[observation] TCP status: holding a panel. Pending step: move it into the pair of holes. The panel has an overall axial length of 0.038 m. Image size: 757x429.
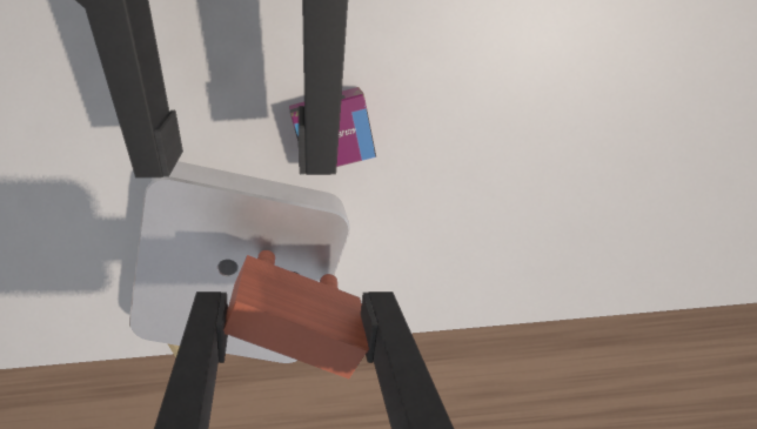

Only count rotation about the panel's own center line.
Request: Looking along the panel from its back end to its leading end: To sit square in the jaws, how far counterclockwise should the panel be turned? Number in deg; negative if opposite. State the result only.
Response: 21

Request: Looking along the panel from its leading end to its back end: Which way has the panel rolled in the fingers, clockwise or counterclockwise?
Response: Counterclockwise

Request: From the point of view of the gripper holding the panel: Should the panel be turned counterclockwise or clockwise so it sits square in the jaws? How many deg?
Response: 21° counterclockwise
